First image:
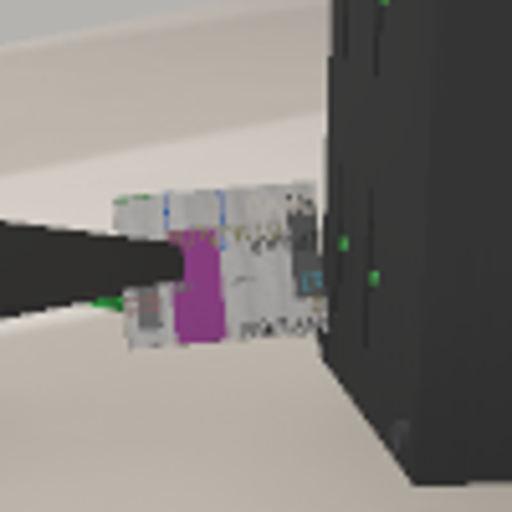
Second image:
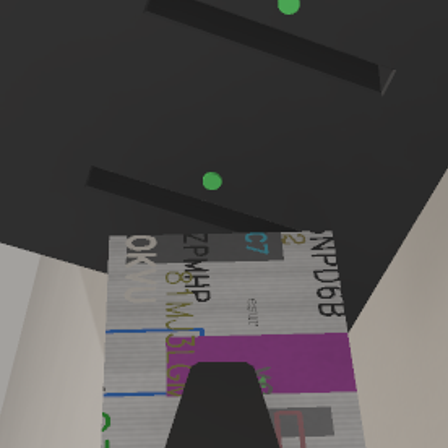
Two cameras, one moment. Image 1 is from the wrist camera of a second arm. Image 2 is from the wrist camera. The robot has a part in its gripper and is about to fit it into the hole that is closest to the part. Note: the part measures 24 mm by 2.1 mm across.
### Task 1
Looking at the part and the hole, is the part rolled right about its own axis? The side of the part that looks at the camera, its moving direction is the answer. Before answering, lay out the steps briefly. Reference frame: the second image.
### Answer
Across its leading end, its midline runs from (110, 242) to (331, 237)
Matched to the hole, that would run from (114, 211) to (322, 266)
So it's rolled about 20° left
=> No
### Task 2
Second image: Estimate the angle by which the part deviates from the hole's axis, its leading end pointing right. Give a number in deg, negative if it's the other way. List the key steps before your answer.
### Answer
Leading end at (220, 240)
10 mm back along its center line: (224, 301)
If it were straight, that would be at (218, 301)
The difference has a component of 6.2 px right
At about 9.71 px/mm, that's 6.2 / 9.71 = 0.6 mm
Its rear end leans asin(0.6 / 10) = 3° that way, so its leading end points left
=> -3
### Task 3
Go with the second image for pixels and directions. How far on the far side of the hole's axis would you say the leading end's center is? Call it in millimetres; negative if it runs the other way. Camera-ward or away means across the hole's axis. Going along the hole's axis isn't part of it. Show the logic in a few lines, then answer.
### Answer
The second image: leading end at (220, 240), hole at (198, 211)
The first image: leading end at (320, 256), hole at (338, 239)
Let g be the gap along the axis, d the offset away from the second image's camera, and s the offset to the right in the second image
s ≈ 2.6 mm
In the second image it looks 2.9 mm out along the axis: 0.6 g + 0.8 d - 0.01 s = 2.9
In the first image it looks 2.9 mm out along the axis: 0.98 g + 0.21 d - 0.02 s = 2.9
Solving: g = 2.7 mm, d = 1.7 mm
=> 1.7
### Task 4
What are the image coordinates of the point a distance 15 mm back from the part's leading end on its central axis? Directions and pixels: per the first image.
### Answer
(227, 264)
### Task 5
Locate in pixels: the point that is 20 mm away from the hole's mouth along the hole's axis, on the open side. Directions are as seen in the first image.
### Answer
(213, 241)
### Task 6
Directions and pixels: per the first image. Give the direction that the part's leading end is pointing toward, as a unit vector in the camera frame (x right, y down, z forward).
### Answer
[0.99, -0.09, 0.12]
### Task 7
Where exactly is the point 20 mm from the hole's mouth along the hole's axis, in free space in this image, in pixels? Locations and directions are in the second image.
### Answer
(190, 336)
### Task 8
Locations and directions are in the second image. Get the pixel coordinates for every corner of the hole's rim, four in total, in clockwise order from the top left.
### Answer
(93, 167), (307, 234), (298, 252), (86, 187)
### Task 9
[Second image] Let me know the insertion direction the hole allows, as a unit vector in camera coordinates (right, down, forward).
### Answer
[0.03, -0.74, 0.67]
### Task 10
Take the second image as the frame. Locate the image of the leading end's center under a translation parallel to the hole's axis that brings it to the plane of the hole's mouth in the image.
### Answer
(221, 225)
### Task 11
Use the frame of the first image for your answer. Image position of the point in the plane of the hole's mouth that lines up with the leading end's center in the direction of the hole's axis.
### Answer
(336, 256)
